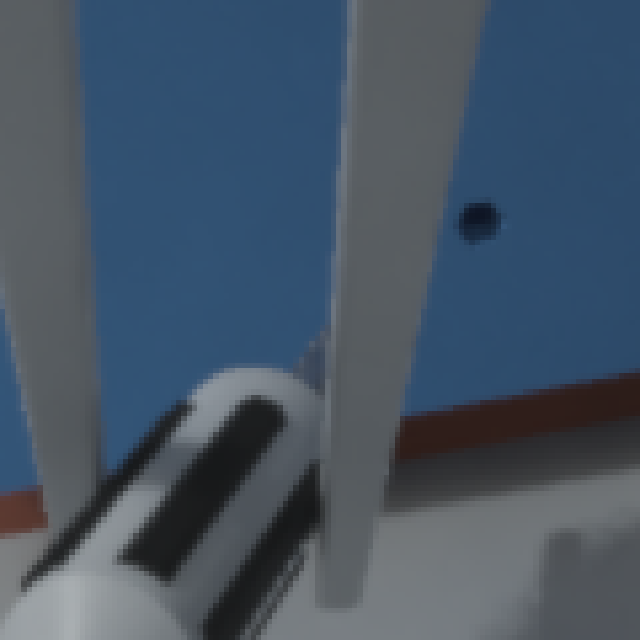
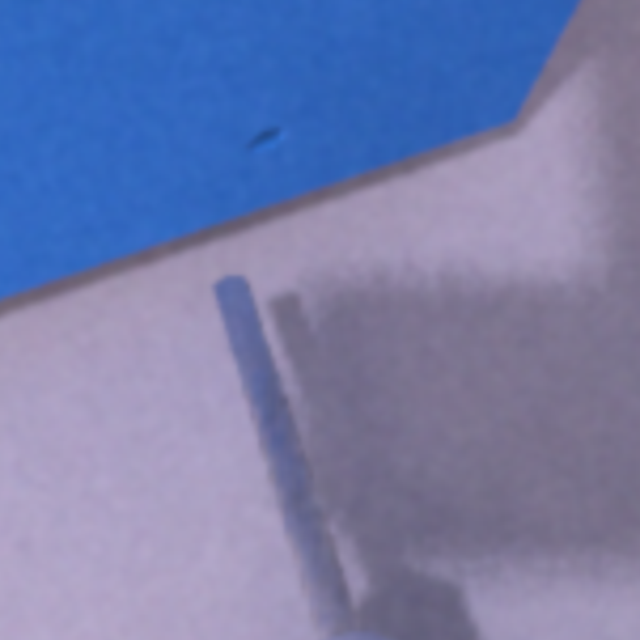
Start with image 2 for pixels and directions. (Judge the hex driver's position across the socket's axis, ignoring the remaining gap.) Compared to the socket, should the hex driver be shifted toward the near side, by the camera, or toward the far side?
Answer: Toward the far side, 3.7 mm.
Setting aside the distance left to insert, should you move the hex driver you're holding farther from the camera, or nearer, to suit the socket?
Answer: Farther
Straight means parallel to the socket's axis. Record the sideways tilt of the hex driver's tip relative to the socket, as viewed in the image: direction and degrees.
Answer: Right, 7.3°
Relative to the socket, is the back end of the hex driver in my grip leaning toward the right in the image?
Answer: No
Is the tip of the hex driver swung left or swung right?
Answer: It's swung right.
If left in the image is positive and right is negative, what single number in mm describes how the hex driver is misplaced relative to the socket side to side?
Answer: +8.8 mm
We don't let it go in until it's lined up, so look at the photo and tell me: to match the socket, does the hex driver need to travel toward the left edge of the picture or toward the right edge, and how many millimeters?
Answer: Toward the right edge, 8.8 mm
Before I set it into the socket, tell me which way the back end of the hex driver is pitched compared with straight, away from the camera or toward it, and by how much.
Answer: Toward the camera by 14.7°
